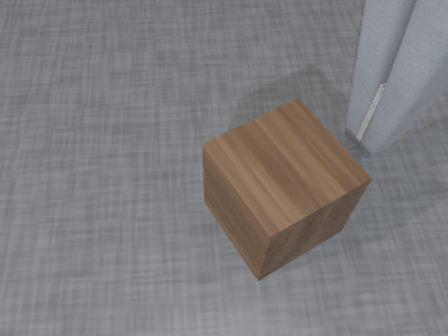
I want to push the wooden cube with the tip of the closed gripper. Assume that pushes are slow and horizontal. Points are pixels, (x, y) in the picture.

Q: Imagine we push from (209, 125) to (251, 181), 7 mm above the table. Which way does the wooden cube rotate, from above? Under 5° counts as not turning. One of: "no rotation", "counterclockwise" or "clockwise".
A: no rotation
